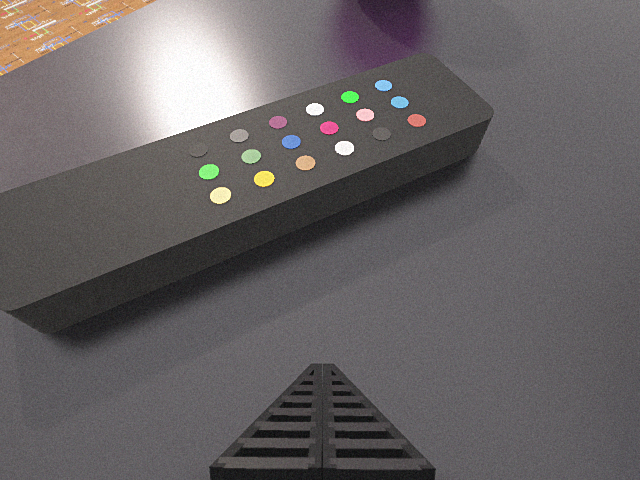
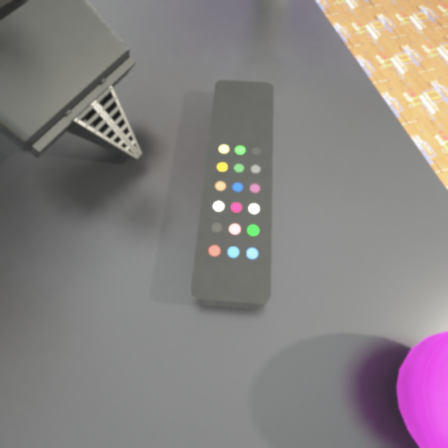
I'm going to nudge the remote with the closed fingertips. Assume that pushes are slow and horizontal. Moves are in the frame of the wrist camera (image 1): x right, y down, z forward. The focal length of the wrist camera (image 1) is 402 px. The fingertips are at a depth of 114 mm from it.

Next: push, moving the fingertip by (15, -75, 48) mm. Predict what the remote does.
It slides, and turns counterclockwise by about 15° (seen from above).

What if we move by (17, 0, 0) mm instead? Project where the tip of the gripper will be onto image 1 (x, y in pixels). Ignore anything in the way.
(380, 374)
